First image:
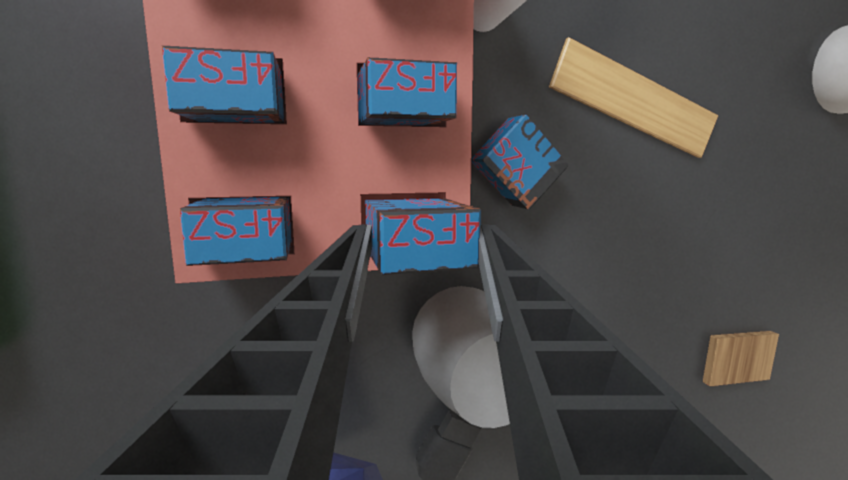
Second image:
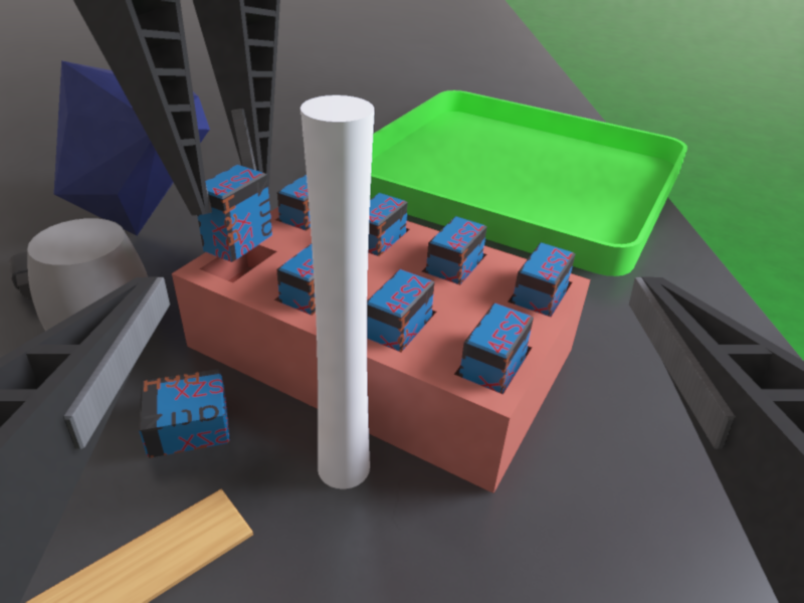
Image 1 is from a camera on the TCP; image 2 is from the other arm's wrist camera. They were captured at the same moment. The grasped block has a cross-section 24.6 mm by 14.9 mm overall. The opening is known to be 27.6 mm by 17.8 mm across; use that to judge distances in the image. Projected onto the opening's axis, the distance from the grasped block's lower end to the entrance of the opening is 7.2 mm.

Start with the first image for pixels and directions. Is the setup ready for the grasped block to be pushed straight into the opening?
Yes. It's lined up and straight, so push it straight in.
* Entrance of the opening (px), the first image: [404, 221]
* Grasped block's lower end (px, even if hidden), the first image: [406, 224]
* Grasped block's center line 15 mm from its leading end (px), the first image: [418, 232]
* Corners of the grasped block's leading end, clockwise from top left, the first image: [367, 202], [443, 200], [443, 243], [369, 247]
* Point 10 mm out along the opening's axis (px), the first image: [411, 225]
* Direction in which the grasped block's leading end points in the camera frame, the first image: [-0.25, -0.18, 0.95]
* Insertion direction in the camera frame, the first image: [-0.25, -0.18, 0.95]
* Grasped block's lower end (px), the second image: [238, 244]
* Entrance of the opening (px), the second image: [239, 260]
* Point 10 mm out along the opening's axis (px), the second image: [236, 239]
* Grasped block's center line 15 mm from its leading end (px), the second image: [234, 211]
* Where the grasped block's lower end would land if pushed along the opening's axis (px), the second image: [240, 259]
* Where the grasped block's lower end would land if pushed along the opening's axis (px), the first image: [402, 220]
